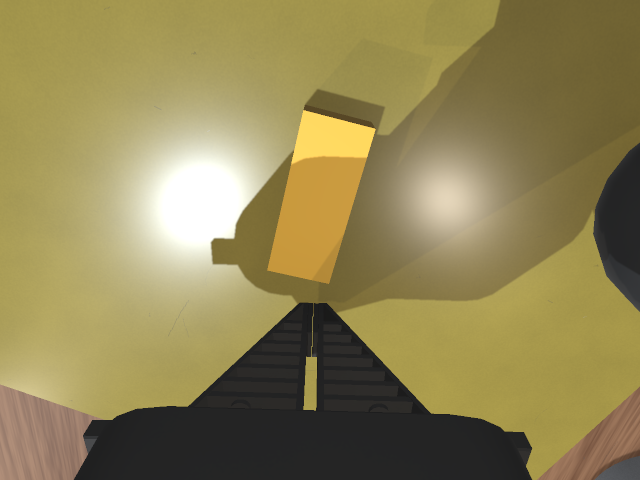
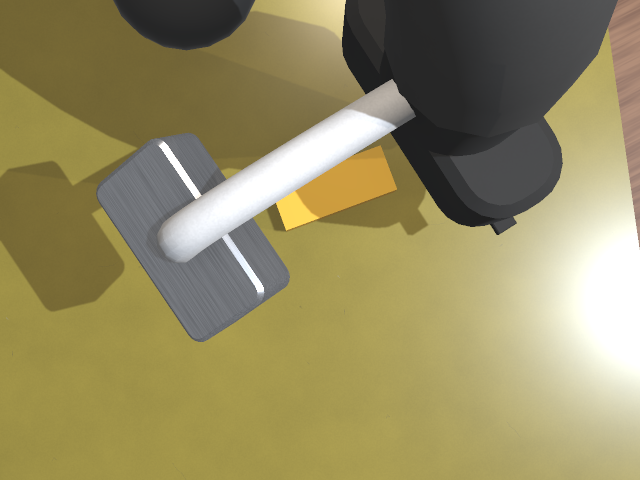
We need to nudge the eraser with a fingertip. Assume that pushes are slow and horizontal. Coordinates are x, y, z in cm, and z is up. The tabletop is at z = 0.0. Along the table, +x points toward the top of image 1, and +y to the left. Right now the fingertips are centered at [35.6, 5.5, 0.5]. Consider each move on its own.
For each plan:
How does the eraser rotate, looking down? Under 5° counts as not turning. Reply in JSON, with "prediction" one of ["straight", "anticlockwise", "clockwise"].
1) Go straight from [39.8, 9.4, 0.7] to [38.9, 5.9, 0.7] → {"prediction": "anticlockwise"}
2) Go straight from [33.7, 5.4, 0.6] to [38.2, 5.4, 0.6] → {"prediction": "straight"}
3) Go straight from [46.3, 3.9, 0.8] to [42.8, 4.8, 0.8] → {"prediction": "straight"}
